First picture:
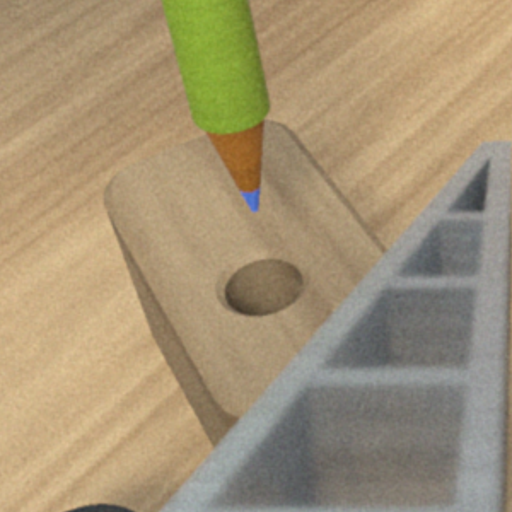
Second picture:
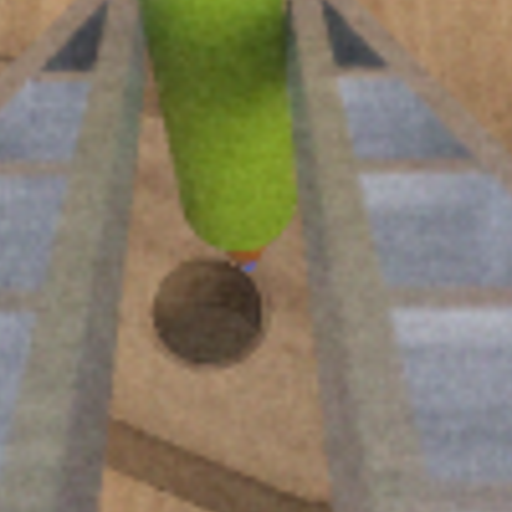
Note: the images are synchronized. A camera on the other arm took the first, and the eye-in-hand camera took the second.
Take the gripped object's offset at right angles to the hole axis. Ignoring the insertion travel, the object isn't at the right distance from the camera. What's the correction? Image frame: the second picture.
Move it farther from the camera.
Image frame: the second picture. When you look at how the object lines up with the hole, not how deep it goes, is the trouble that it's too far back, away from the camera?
No
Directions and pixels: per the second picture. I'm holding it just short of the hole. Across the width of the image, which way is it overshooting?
To the right.
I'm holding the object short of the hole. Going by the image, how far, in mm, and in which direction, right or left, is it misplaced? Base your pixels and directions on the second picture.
5 mm, right
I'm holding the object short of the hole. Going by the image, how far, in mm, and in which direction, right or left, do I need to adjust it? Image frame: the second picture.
5 mm, left
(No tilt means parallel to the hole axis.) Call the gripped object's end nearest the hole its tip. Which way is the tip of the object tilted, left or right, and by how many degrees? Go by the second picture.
Right, 2 degrees
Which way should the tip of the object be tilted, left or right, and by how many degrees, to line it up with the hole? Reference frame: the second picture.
Left, 2 degrees
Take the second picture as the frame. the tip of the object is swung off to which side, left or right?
right
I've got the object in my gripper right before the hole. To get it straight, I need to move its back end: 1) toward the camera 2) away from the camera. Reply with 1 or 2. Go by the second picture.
1
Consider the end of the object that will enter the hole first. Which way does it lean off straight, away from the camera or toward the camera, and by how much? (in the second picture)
Toward the camera, 2°
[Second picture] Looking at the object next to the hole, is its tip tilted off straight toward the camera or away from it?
Its tip is tilted off toward the camera.
